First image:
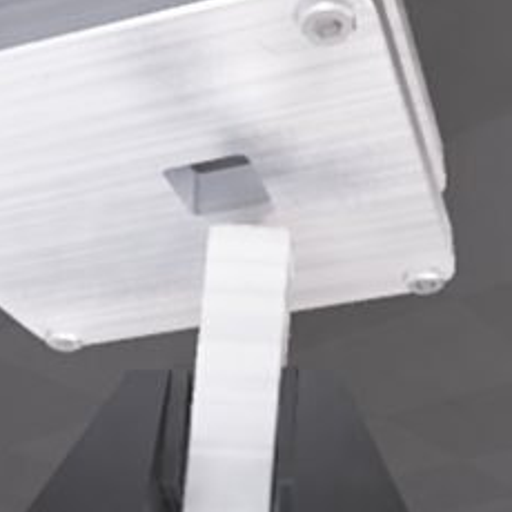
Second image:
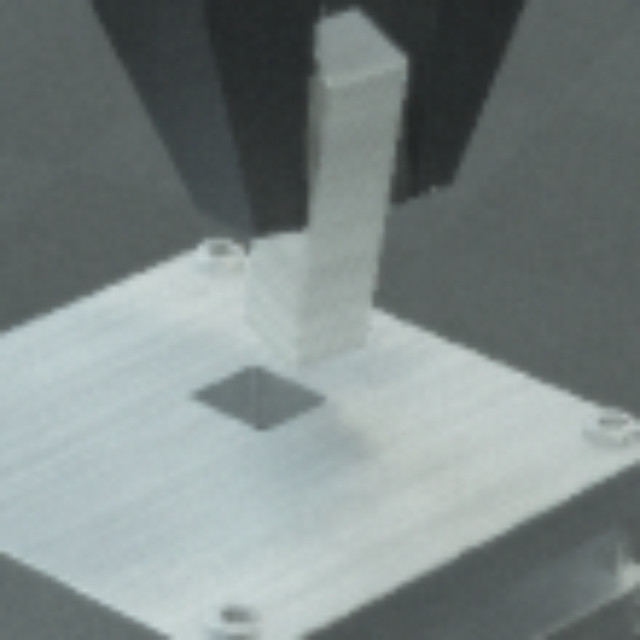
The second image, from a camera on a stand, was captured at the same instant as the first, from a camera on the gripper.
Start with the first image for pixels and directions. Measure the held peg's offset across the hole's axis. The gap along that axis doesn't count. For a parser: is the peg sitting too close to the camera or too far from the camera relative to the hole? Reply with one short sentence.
It is too far from the camera.

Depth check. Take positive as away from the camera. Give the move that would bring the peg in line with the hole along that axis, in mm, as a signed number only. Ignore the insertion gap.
-0.9

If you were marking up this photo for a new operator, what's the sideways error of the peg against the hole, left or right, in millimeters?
Right, 5.2 mm

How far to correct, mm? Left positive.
5.2 mm

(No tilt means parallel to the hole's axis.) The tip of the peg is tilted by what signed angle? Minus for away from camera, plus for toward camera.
+14°

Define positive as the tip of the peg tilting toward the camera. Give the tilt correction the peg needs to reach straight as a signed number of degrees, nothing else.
-14

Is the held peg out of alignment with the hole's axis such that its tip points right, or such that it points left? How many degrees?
Right, 4°

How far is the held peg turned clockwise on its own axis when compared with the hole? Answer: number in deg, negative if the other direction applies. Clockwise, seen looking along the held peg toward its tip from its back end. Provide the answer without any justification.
15
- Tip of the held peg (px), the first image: [253, 236]
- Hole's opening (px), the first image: [218, 186]
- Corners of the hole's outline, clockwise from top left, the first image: [159, 170], [244, 152], [274, 202], [194, 217]
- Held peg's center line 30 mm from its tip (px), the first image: [236, 445]
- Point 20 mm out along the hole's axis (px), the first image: [215, 308]
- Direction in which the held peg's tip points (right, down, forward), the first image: [0.06, -0.97, 0.22]
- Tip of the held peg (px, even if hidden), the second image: [303, 335]
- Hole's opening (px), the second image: [258, 397]
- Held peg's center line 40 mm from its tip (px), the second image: [340, 79]
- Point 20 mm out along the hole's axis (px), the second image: [268, 248]
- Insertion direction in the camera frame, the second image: [-0.04, 0.95, 0.31]
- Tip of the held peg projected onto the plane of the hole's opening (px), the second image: [299, 393]
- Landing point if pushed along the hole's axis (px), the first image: [253, 191]
